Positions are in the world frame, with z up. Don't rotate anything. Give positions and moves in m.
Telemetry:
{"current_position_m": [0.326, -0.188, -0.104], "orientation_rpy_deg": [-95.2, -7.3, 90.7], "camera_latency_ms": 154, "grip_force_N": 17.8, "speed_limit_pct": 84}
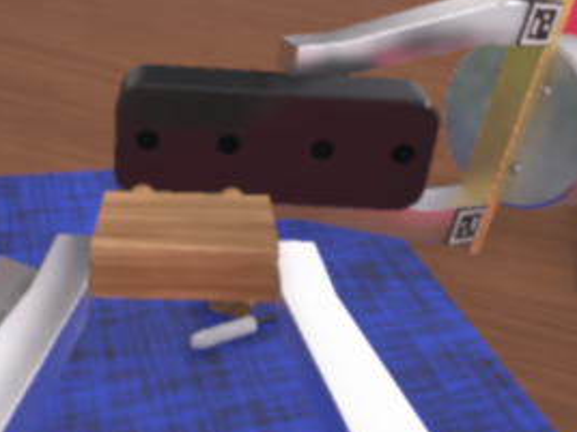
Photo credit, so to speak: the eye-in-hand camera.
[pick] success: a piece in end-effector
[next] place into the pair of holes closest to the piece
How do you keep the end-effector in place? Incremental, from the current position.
[0.000, 0.000, 0.000]
